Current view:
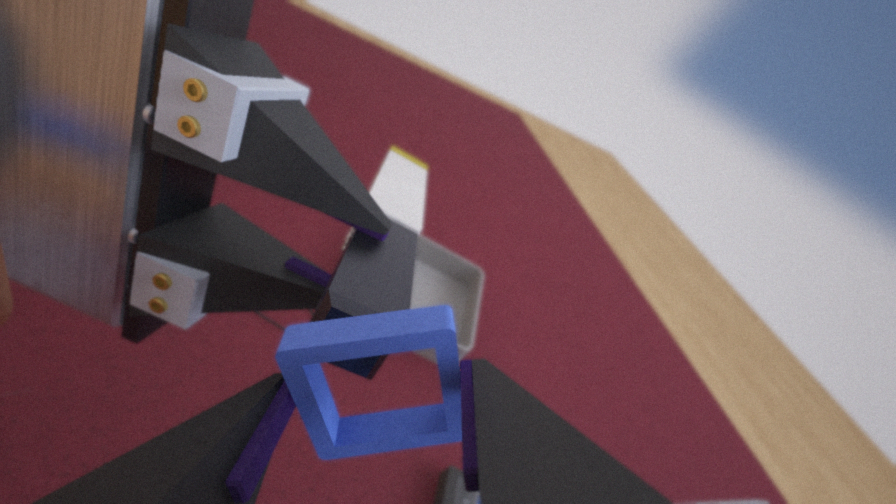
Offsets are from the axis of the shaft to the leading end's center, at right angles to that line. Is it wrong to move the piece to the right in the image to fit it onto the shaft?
Yes
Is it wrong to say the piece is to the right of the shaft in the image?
No
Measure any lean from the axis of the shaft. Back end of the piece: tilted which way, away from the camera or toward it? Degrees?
Away from the camera, 1.5°
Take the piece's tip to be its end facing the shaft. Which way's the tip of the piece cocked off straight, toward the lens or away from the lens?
Toward
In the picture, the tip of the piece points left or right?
left
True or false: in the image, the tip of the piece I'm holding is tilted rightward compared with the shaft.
False
